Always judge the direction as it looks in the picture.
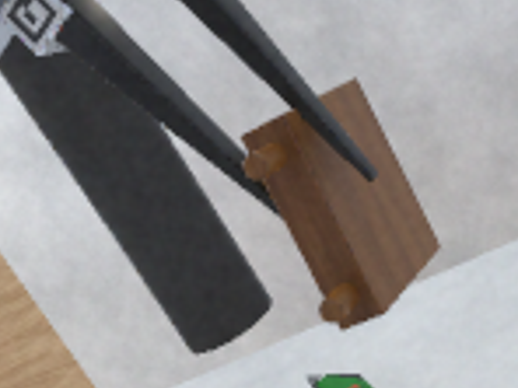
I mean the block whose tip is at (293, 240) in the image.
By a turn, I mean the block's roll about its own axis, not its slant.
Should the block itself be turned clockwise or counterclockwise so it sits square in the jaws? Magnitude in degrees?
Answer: Counterclockwise, 20°
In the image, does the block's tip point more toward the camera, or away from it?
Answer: Toward
